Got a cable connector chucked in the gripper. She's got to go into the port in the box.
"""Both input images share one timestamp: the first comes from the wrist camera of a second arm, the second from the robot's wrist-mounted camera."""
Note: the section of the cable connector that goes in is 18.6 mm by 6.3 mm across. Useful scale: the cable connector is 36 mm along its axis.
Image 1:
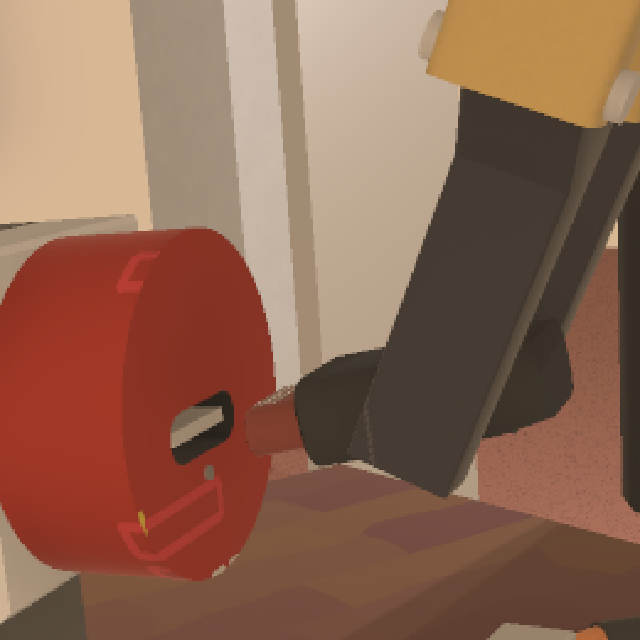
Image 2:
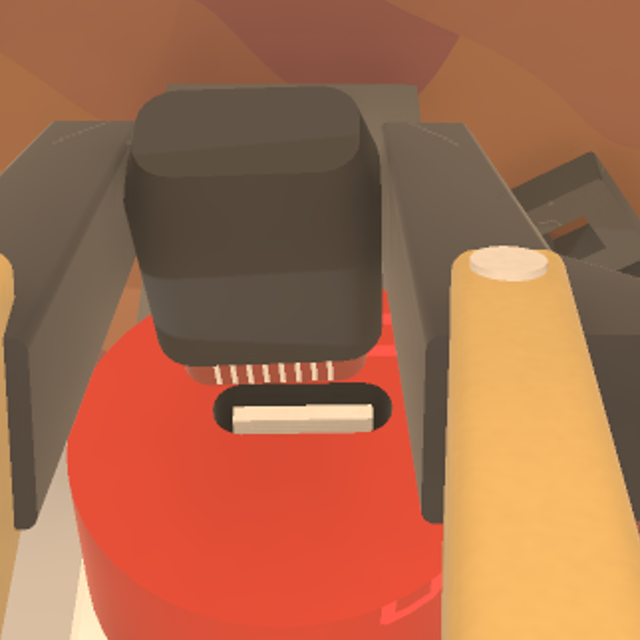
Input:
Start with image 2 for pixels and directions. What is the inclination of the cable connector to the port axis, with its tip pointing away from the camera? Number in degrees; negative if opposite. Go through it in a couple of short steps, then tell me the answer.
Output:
If it were straight, the cable connector would be seen about 42° from end-on
It's seen about 32° from end-on
Its back end leans 42 - 32 = 10° towards the camera, so its tip points away from the camera
Final answer: +10

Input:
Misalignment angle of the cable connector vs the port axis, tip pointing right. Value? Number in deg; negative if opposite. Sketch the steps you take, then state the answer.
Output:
Tip at (276, 357)
30 mm back along its center line: (252, 173)
If it were straight, that would be at (272, 129)
The difference has a component of 19.0 px left
At about 11.57 px/mm, that's 19.0 / 11.57 = 1.6 mm
Its back end leans asin(1.6 / 30) = 3° that way, so its tip points right
Final answer: +3

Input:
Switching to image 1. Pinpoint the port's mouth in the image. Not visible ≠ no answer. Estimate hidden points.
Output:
(203, 426)

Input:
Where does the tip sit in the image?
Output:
(271, 421)

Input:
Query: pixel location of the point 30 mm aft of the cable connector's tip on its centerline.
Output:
(505, 376)

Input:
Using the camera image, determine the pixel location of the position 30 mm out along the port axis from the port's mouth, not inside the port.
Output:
(431, 429)

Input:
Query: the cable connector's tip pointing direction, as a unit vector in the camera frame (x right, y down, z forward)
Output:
[-0.84, 0.16, 0.51]

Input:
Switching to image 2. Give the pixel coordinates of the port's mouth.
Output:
(303, 407)

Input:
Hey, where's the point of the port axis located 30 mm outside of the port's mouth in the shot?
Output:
(303, 198)

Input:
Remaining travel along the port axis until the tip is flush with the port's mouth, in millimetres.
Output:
8.3 mm

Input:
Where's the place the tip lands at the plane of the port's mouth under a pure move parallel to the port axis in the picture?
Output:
(277, 409)

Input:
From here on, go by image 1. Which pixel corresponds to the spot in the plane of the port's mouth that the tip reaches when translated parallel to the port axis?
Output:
(212, 420)

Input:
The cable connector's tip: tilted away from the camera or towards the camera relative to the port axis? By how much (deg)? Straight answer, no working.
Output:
towards, 1°

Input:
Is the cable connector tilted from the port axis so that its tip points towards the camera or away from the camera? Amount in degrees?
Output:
towards, 1°
